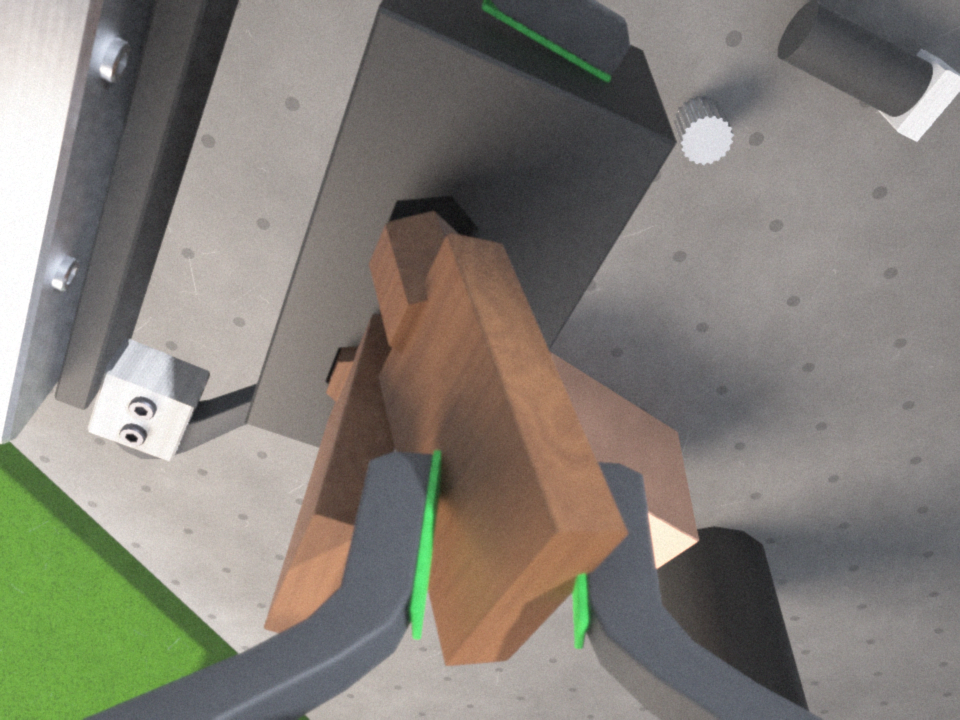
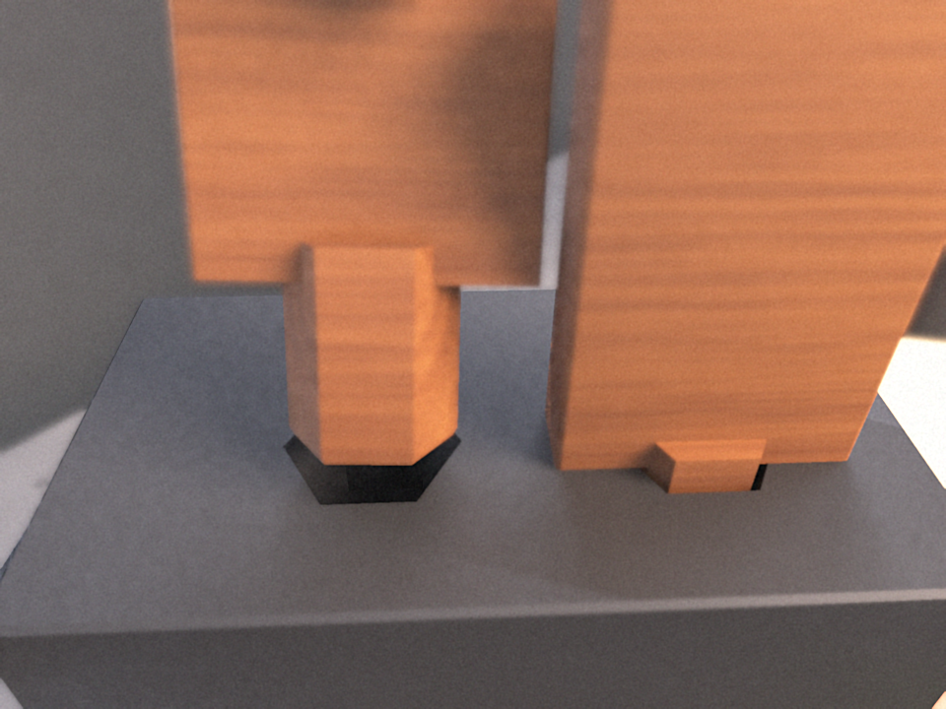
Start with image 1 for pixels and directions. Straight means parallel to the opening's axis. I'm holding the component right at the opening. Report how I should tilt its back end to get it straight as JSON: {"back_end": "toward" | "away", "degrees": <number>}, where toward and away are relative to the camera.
{"back_end": "toward", "degrees": 6}

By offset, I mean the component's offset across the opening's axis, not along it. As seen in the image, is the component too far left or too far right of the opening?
Too far left

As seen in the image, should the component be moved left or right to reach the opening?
Right

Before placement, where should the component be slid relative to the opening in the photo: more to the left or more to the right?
It should be slid more to the right.

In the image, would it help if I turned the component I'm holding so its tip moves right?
Yes
